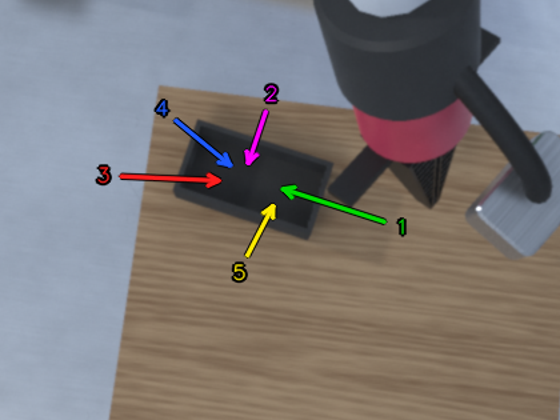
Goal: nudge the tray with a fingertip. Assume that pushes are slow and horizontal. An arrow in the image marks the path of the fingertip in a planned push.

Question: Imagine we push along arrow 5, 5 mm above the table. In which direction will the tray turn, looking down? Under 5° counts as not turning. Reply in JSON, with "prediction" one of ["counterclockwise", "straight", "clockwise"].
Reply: {"prediction": "counterclockwise"}
